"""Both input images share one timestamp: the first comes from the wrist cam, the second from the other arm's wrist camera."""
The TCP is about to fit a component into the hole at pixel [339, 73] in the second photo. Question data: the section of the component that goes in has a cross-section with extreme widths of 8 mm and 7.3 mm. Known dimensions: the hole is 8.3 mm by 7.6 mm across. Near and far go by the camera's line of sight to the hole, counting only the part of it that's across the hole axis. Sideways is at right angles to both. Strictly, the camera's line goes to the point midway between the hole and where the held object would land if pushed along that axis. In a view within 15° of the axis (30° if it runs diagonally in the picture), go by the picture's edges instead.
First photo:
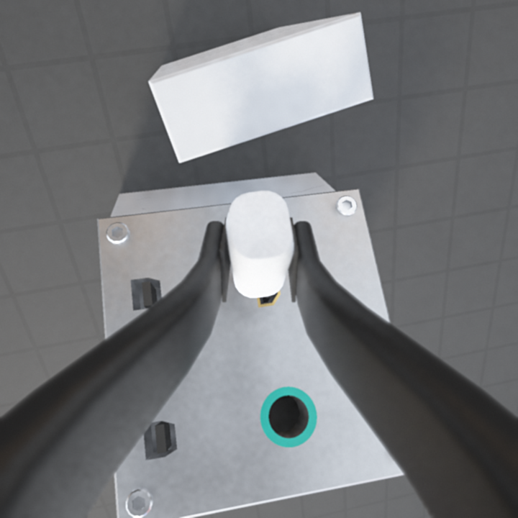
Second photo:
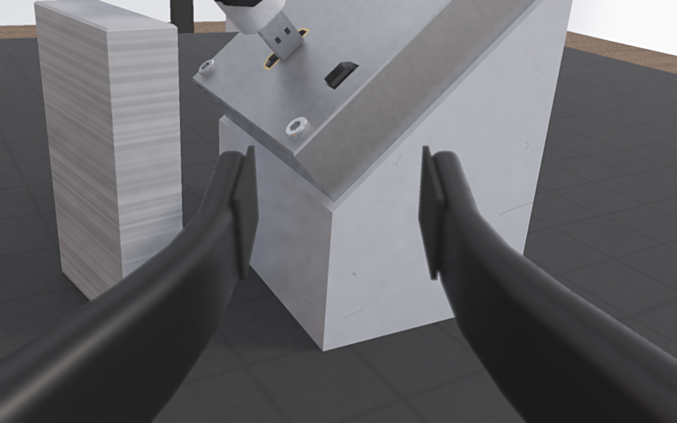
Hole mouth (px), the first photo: x=146, y=293
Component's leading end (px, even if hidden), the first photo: x=256, y=279
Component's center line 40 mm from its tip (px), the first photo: x=260, y=227
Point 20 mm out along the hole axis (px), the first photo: x=131, y=275
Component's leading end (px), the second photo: x=288, y=47
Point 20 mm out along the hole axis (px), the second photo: x=291, y=9
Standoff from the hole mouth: 0 mm
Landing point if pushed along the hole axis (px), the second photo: x=289, y=48
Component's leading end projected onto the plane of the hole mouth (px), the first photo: x=256, y=279
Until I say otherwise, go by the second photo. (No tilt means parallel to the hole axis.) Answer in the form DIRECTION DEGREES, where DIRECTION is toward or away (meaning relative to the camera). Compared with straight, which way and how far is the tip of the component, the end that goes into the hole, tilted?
away 3.7
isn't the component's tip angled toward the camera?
no
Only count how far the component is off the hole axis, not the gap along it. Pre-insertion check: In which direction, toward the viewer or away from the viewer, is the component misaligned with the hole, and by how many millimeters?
Away from the viewer, 29 mm
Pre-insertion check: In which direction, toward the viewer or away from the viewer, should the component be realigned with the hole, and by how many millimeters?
Toward the viewer, 29 mm
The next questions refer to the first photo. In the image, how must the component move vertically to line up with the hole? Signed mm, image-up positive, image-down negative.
-4 mm
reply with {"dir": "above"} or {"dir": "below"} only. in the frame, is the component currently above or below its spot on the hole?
{"dir": "above"}
